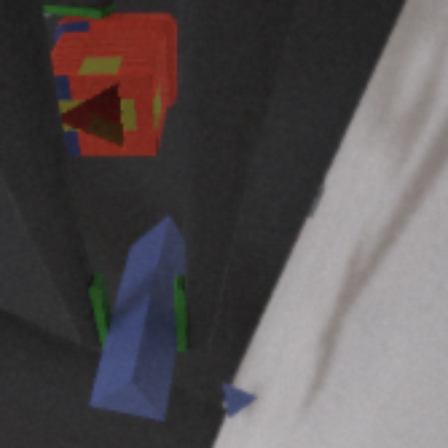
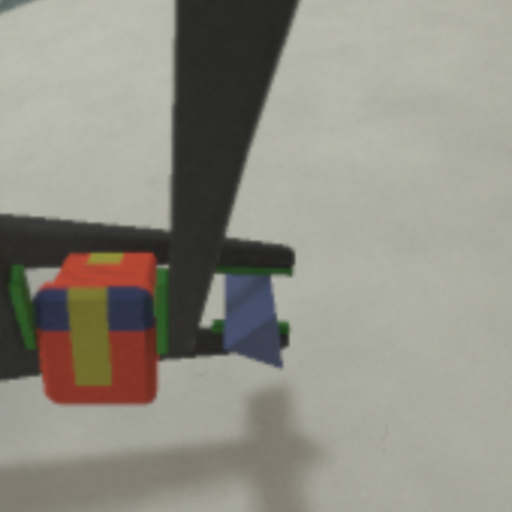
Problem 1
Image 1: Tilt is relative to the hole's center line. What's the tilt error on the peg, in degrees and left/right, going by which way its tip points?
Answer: 4° right

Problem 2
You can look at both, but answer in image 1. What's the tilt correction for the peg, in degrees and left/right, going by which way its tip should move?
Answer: 4° left

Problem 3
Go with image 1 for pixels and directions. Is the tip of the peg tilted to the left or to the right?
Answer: The tip is tilted to the right.

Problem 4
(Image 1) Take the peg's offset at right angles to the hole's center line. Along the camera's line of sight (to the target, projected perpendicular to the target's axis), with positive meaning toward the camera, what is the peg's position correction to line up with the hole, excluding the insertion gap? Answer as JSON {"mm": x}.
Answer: {"mm": 27.0}

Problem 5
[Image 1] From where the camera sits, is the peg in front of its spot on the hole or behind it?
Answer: behind

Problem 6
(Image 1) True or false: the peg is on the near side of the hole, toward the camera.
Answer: False

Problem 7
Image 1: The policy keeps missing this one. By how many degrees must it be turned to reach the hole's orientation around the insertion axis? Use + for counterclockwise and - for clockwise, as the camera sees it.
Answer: -20°

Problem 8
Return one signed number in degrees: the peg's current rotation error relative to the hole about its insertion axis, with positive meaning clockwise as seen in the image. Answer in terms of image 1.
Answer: -20

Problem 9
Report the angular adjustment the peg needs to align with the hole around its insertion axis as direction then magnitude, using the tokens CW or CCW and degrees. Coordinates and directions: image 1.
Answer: CW 20

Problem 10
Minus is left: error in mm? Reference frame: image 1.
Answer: 17.0 mm

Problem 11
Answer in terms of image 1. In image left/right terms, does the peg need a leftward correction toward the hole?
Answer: Yes

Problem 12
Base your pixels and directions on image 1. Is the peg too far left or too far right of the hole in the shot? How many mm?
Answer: Right, 17.0 mm
